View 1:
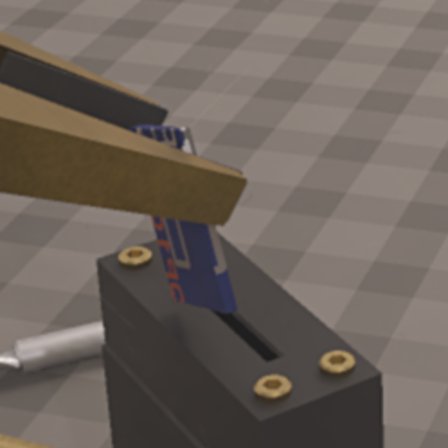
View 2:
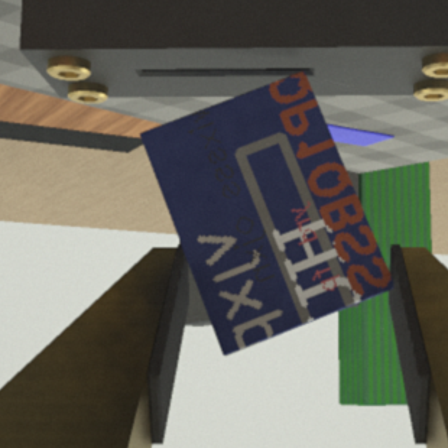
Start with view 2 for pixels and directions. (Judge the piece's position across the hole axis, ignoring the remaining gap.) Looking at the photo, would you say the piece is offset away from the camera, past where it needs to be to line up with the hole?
No
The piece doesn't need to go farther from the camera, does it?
Yes, it does.
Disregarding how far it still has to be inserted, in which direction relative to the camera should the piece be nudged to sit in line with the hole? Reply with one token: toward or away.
away
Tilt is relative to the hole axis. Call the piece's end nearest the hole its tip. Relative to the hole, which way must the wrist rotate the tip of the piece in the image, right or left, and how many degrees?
Right, 22 degrees
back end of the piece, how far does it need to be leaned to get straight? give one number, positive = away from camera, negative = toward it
+3°
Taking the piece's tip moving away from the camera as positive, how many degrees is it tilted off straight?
3°
